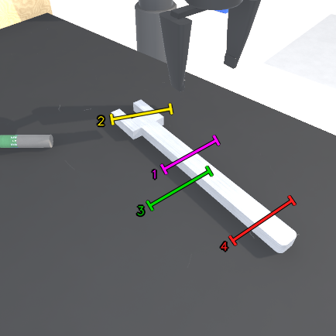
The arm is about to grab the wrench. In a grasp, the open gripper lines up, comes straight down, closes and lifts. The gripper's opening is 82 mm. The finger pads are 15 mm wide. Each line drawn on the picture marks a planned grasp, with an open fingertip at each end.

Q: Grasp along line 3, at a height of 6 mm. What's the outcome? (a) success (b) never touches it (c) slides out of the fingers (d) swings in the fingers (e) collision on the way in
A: e
